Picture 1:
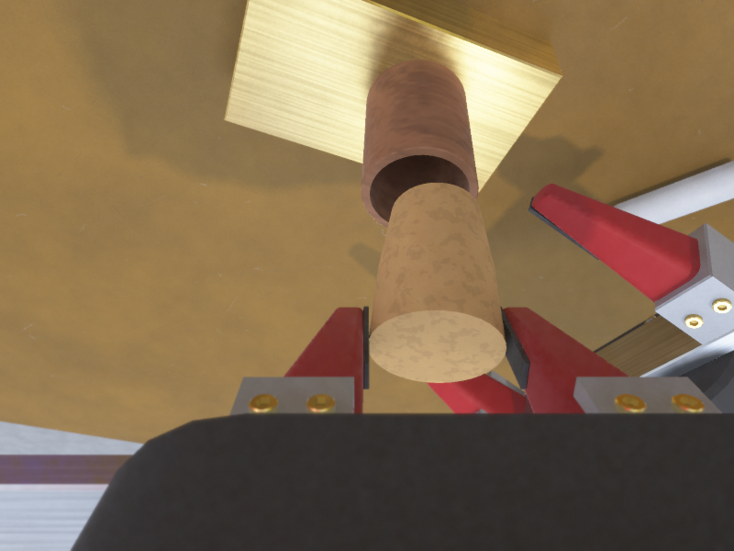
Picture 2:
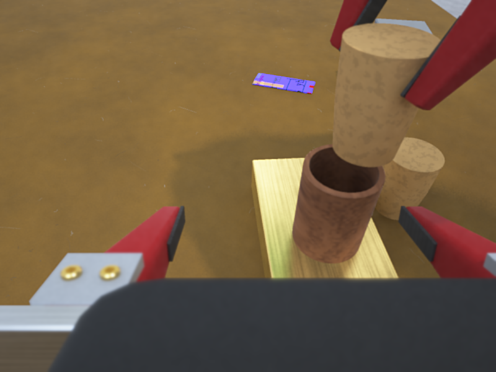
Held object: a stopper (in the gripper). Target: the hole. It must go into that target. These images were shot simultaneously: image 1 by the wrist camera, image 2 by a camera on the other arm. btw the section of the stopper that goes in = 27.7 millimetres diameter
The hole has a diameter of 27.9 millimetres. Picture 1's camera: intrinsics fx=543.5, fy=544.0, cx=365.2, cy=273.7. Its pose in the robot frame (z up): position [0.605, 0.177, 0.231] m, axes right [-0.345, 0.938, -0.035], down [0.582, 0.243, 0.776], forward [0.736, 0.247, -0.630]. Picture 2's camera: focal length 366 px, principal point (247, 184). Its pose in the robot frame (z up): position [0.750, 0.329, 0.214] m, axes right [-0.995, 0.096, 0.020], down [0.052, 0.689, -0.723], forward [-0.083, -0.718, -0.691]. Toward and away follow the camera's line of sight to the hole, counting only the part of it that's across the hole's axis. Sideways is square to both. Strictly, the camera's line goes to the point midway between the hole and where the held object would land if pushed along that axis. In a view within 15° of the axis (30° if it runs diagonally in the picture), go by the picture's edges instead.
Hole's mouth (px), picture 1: (419, 194)
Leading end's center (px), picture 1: (435, 216)
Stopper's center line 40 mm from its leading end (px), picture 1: (435, 348)
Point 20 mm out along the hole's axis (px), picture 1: (421, 248)
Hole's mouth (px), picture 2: (343, 168)
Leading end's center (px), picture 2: (363, 147)
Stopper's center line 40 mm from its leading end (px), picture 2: (391, 40)
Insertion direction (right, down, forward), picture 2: [-0.02, 0.72, 0.69]
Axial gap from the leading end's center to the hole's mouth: 11.9 mm
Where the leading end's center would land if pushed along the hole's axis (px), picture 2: (356, 171)
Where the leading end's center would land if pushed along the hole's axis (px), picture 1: (433, 185)

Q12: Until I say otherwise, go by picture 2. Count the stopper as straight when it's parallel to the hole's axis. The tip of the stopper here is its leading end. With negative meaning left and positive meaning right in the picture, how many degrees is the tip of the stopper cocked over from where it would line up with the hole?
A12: 1.9°

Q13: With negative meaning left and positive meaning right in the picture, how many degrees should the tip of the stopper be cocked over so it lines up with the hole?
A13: -1.9°

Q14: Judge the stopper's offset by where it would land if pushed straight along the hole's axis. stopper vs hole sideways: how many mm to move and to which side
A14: 5.0 mm, left

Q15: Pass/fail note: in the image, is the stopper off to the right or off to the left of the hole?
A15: Off to the right

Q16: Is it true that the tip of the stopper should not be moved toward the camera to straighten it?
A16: Yes
